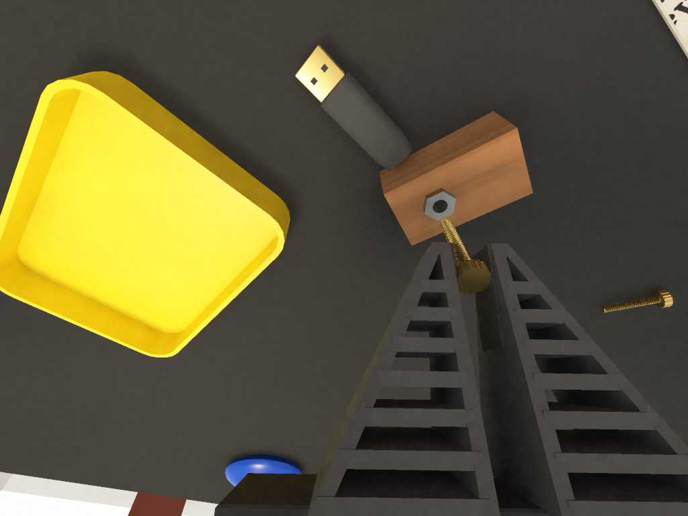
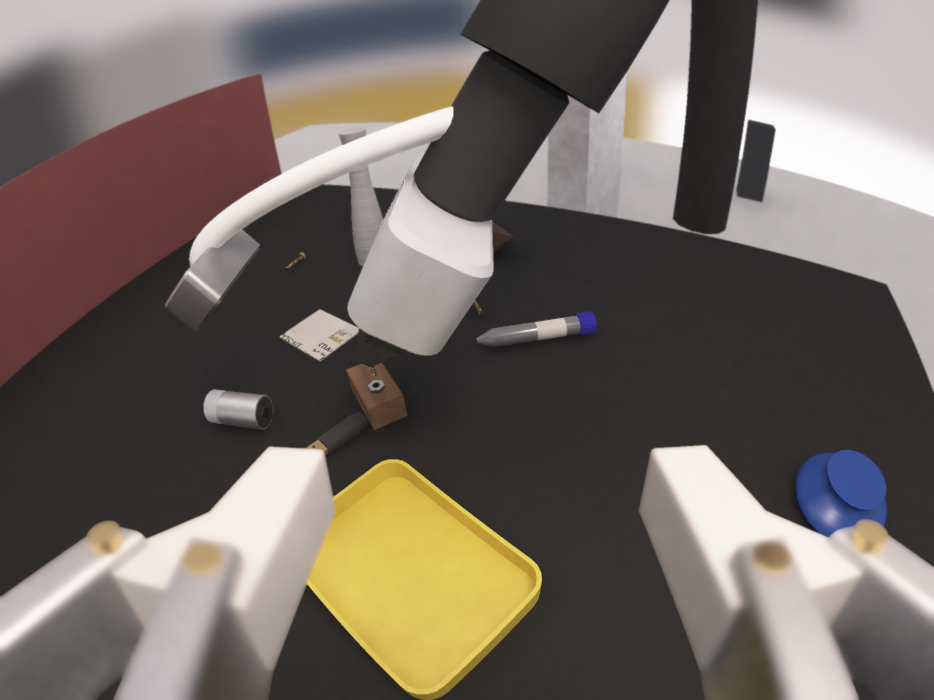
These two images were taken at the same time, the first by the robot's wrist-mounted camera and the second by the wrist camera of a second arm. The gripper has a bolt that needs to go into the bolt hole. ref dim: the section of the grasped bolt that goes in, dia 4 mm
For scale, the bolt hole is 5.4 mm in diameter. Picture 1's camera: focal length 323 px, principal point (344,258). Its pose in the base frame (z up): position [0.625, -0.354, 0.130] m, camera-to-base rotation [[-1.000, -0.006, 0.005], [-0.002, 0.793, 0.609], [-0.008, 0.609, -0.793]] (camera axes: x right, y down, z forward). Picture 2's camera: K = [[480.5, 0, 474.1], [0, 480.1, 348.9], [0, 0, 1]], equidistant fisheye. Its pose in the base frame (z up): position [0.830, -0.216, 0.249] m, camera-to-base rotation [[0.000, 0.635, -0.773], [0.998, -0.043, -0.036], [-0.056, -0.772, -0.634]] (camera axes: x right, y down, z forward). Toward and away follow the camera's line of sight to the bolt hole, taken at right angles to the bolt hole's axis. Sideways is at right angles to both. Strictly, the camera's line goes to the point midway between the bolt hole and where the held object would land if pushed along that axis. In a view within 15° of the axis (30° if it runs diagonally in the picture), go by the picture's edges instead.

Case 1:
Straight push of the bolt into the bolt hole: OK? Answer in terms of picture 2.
Yes. It's lined up and straight, so push it straight in.
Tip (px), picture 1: (445,222)
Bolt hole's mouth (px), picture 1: (440,206)
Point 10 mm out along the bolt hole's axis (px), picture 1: (446,220)
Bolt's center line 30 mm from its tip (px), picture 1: (472,280)
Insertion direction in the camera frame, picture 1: [0.01, -0.61, 0.79]
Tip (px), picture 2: (374,374)
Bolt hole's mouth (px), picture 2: (376,385)
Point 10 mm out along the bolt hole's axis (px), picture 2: (373,374)
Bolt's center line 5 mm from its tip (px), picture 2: (372,369)
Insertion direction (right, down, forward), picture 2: [0.06, 0.77, 0.63]
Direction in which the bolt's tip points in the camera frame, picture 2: [0.06, 0.77, 0.63]
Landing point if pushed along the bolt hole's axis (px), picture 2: (376,385)
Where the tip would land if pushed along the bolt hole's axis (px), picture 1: (439,207)
